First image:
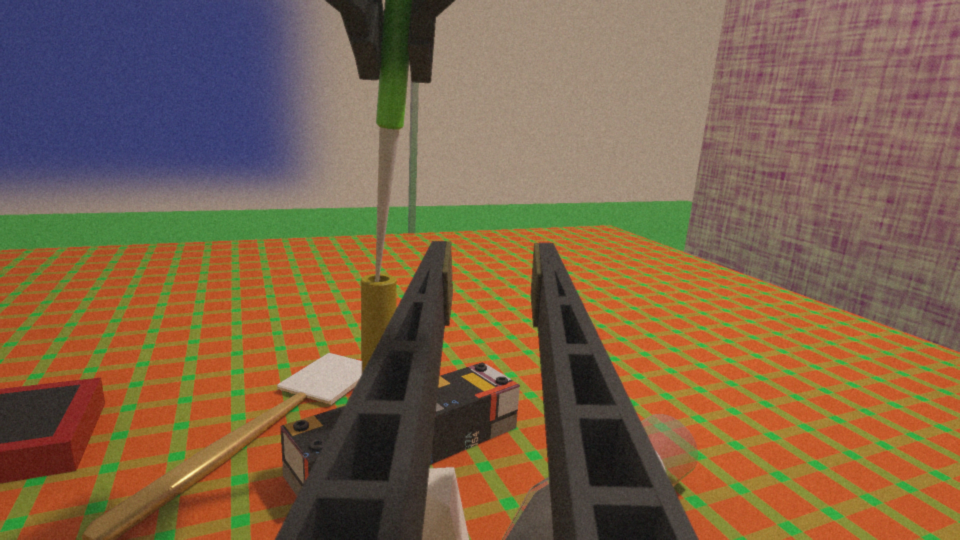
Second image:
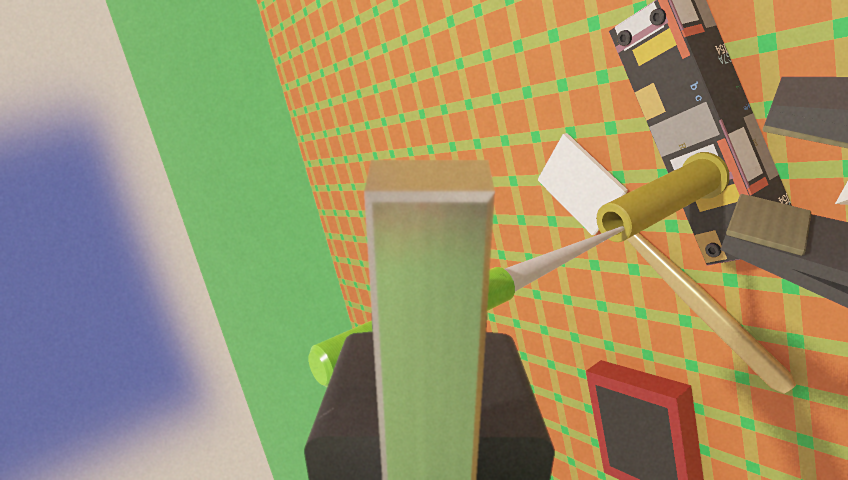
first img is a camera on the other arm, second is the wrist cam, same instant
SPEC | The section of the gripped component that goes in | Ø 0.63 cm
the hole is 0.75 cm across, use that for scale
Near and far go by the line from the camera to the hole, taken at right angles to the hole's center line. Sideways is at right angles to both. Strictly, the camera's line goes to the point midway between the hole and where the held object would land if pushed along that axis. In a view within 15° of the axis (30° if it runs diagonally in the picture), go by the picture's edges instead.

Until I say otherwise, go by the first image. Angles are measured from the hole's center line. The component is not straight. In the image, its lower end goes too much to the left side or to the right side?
left
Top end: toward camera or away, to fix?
away
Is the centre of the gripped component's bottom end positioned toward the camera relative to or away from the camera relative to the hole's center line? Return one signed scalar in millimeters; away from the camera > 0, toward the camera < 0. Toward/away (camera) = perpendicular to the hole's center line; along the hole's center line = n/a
-3.5
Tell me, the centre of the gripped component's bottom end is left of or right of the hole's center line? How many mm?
left, 0.6 mm
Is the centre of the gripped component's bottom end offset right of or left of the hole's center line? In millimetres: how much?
left, 0.6 mm
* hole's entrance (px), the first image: [378, 278]
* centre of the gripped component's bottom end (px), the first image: [377, 281]
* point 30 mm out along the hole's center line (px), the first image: [379, 192]
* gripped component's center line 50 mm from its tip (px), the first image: [389, 131]
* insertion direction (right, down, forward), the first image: [-0.06, 0.96, 0.29]
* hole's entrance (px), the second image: [612, 223]
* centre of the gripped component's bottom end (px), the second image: [622, 228]
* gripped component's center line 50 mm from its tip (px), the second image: [506, 281]
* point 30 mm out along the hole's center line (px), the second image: [545, 258]
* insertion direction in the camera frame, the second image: [0.78, -0.33, 0.54]
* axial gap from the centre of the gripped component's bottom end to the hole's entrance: 0.2 mm
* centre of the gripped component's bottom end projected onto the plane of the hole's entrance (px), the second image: [622, 228]
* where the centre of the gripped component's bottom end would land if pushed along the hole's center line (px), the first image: [377, 281]
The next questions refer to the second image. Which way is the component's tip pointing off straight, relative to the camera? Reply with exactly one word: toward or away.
away
